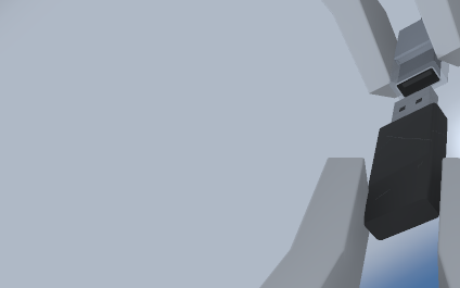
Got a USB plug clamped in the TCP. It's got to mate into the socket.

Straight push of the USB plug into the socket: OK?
Yes. It's lined up and straight, so guide it straight in.
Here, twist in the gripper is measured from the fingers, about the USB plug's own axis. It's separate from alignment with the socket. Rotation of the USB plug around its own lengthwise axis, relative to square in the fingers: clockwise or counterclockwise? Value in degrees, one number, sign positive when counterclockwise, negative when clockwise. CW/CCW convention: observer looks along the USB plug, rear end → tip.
+29
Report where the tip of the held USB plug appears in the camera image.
(416, 99)
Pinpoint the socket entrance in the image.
(418, 82)
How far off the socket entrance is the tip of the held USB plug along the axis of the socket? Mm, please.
9.2 mm
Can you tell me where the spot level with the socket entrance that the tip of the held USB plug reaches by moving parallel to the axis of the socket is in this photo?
(418, 82)
